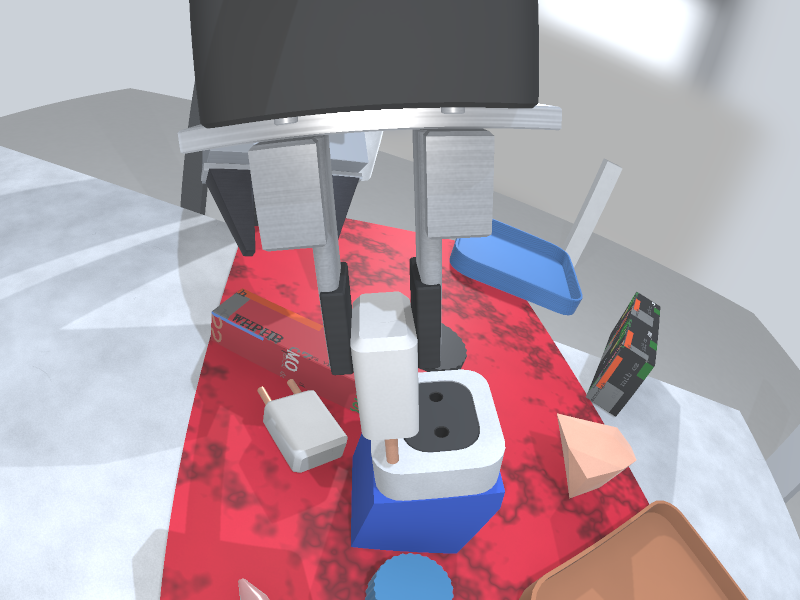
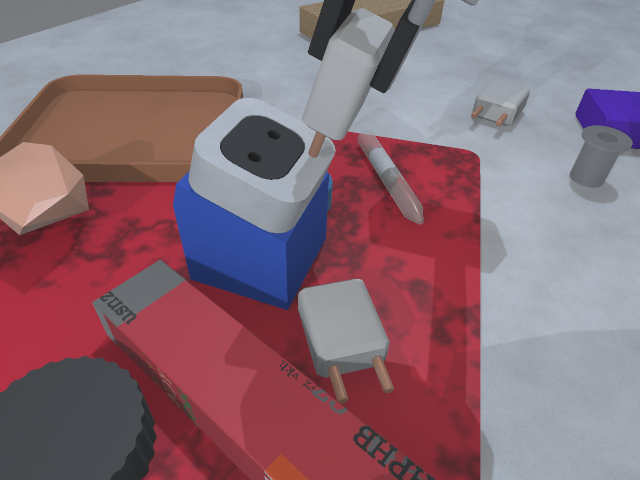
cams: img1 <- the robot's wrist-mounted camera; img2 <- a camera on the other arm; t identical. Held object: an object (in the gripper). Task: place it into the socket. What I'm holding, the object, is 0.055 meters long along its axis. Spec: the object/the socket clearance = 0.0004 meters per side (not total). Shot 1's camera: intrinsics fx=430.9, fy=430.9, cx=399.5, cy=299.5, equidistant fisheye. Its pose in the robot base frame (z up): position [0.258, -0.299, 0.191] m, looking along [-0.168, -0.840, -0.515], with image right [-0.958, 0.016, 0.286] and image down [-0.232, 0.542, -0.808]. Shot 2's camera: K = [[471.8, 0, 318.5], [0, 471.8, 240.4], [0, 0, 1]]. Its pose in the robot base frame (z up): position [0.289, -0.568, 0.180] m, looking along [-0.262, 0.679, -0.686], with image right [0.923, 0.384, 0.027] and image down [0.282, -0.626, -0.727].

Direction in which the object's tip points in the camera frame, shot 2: [-0.29, 0.55, 0.78]
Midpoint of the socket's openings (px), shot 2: [264, 145]
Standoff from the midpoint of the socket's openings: 4.0 mm
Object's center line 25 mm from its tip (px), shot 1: [387, 390]
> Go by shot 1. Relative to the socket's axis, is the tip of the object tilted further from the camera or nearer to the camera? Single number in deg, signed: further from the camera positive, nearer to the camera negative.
-5
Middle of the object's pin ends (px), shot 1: [391, 441]
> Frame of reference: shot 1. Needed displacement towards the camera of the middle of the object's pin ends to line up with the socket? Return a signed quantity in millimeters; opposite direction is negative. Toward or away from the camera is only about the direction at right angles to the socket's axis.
-16.8
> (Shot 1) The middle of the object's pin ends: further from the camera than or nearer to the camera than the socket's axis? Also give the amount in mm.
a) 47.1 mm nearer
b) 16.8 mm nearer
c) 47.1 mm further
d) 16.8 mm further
b
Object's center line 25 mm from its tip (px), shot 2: [339, 97]
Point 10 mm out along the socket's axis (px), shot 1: [439, 396]
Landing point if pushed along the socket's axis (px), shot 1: [391, 447]
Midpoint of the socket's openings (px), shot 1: [438, 413]
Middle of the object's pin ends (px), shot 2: [320, 141]
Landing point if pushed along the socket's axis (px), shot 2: [317, 148]
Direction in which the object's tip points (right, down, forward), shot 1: [0.04, 0.88, 0.48]
